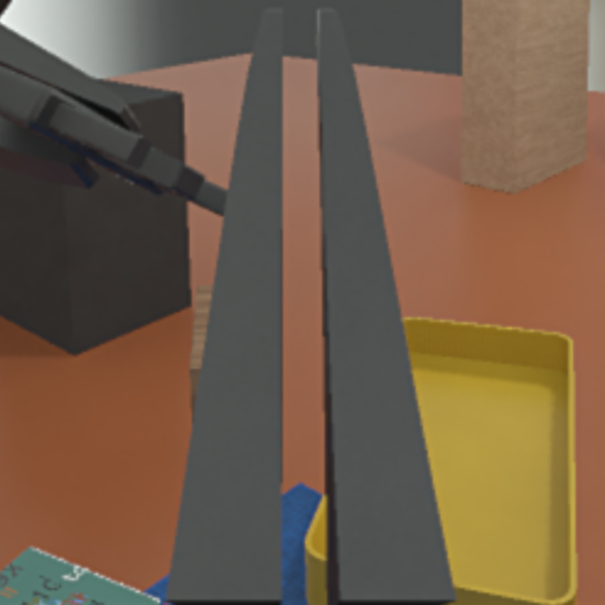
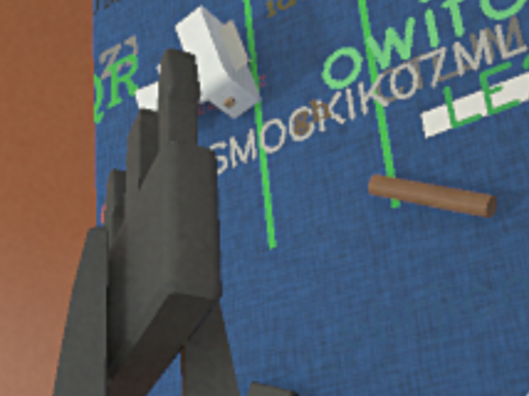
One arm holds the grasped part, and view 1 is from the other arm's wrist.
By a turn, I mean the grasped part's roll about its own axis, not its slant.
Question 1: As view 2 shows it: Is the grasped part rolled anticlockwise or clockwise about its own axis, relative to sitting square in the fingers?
clockwise
